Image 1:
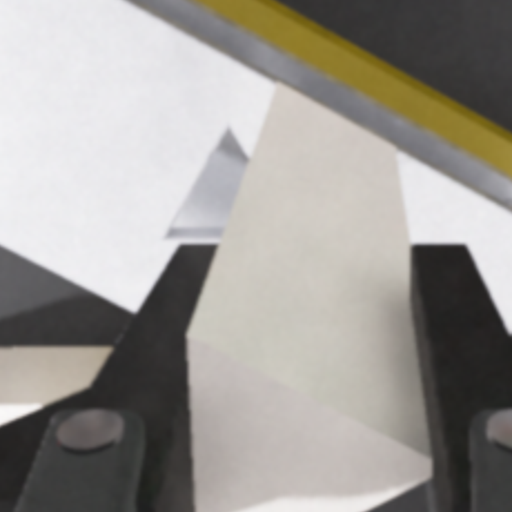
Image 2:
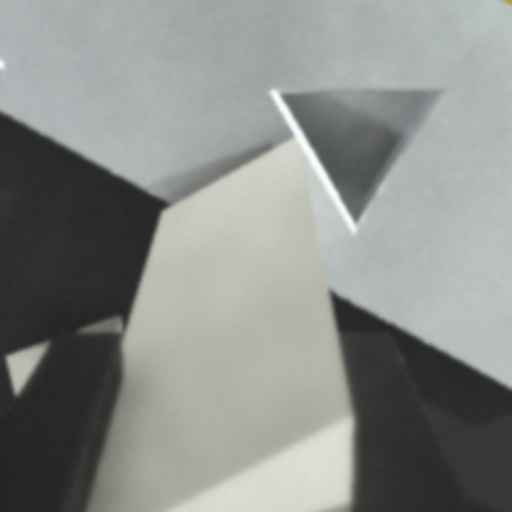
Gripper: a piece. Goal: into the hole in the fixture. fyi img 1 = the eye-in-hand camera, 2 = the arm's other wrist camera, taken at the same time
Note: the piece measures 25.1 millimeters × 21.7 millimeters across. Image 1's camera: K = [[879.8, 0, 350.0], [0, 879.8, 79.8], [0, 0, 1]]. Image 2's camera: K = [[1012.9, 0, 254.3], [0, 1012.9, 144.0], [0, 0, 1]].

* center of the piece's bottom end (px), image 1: (317, 147)
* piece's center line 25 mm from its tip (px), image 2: (252, 264)
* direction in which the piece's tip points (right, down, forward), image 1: [0.00, -0.23, 0.97]
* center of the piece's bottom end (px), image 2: (252, 211)
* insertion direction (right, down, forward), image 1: [0.00, -0.23, 0.97]

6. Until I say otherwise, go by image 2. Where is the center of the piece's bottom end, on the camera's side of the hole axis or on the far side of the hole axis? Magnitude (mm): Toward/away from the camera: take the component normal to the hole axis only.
far side, 8 mm

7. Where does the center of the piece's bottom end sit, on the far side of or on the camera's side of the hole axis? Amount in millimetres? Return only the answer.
far side, 8 mm
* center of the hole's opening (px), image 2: (356, 138)

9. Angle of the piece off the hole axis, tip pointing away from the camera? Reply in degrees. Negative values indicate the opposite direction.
0

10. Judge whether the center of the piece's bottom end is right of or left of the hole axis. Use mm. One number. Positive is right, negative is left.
-19

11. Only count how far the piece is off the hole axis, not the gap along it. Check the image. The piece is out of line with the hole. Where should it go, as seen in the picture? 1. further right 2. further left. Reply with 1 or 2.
1
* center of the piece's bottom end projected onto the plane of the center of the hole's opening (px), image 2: (252, 207)

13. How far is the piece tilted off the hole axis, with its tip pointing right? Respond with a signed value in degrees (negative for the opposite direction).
0
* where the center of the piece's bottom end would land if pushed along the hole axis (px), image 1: (318, 143)
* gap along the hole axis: 2 mm
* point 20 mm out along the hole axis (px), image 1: (215, 244)
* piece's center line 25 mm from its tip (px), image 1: (311, 194)
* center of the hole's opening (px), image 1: (231, 201)
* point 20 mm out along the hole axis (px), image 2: (370, 170)

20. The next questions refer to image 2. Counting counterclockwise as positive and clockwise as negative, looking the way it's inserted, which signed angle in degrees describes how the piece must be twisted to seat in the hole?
-30°
